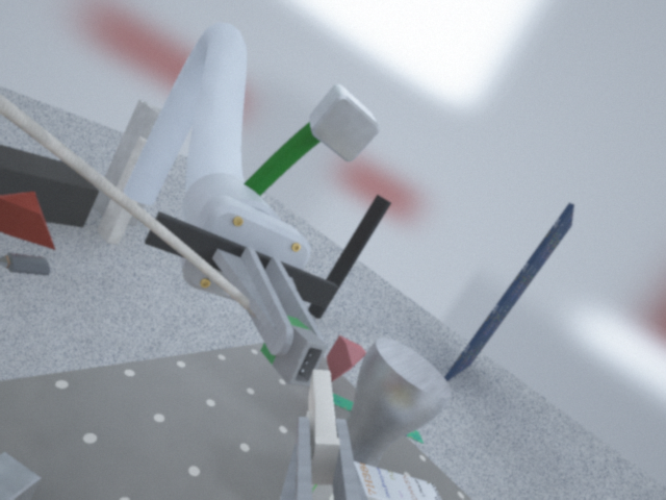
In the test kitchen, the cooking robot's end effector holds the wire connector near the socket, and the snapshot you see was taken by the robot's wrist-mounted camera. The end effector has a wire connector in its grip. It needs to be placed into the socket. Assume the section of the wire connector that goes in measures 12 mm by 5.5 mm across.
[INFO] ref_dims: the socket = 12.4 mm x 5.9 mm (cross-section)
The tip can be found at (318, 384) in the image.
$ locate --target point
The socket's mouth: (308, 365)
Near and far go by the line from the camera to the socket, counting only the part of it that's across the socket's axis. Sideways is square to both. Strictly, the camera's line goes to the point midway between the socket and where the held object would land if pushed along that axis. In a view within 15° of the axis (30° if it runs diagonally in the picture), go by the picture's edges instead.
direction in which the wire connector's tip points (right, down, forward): [-0.08, -0.35, 0.93]
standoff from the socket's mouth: 9 mm
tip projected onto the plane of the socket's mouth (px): (306, 371)
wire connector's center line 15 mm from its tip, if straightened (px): (345, 413)

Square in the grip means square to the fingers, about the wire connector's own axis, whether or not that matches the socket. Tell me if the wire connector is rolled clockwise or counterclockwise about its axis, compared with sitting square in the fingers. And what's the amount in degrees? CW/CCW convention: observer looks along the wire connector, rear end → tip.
0°

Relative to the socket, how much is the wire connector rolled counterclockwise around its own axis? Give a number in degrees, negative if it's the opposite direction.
+22

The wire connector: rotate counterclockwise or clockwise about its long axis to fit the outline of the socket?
clockwise

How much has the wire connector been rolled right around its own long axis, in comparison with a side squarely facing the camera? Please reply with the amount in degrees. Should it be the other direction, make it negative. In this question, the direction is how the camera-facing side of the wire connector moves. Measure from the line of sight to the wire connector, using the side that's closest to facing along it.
+11

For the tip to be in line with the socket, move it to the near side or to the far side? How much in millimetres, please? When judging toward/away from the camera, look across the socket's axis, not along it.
1 mm to the near side

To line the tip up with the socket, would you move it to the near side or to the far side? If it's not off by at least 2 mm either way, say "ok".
ok

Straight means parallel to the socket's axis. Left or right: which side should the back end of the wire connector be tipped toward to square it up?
Right

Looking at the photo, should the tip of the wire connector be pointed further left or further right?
It should be pointed further left.
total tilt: 28°
